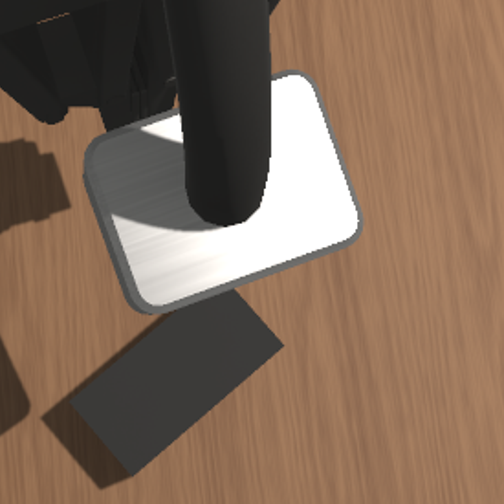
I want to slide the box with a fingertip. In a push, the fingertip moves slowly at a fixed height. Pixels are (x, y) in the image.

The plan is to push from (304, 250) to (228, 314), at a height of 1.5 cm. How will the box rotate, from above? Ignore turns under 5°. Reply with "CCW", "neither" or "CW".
neither
